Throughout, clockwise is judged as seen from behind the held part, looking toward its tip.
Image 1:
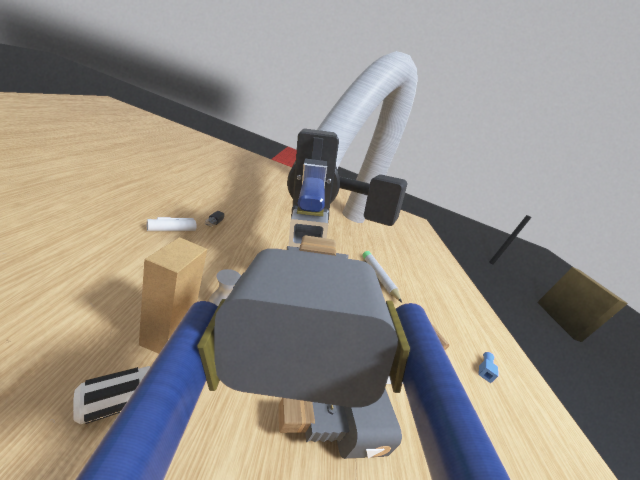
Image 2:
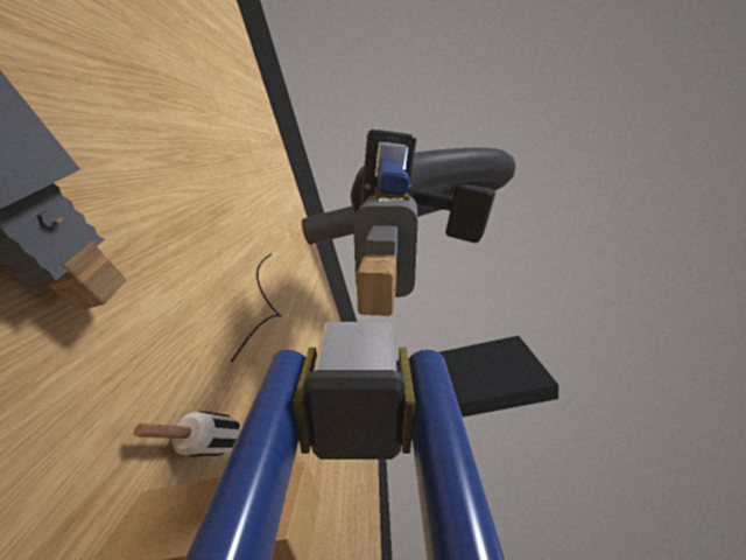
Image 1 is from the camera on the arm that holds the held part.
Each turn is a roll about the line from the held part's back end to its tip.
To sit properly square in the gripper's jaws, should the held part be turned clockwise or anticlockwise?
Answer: anticlockwise

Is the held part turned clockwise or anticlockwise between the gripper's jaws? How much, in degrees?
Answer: clockwise, 7.3 degrees
